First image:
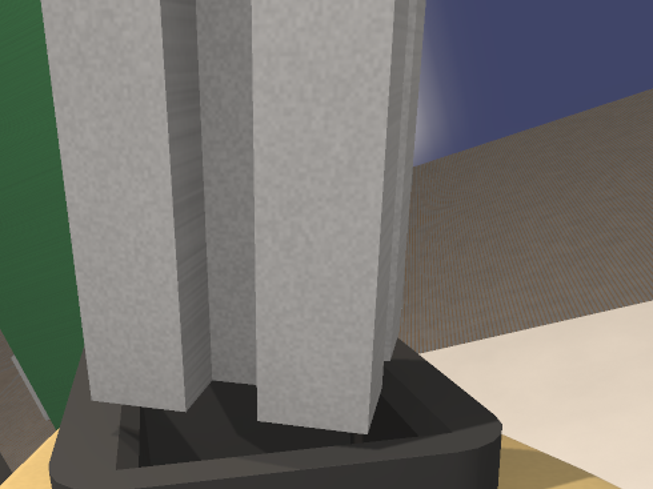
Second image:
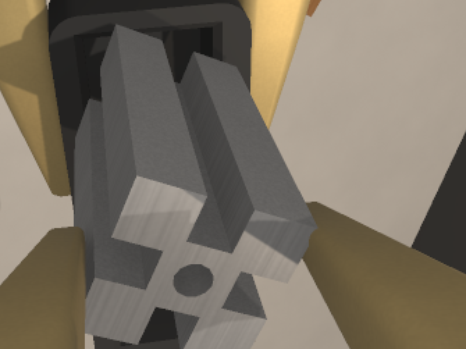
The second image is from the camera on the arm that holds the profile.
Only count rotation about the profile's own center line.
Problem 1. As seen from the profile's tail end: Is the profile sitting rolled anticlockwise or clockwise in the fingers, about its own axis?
Clockwise

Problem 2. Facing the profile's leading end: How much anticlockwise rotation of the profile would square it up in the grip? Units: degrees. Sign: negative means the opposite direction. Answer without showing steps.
-25
